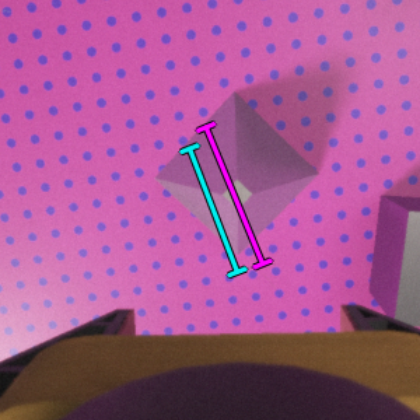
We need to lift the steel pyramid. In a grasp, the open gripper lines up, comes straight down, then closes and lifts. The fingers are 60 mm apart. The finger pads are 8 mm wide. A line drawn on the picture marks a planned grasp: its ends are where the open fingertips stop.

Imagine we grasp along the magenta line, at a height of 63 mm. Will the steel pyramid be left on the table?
Yes
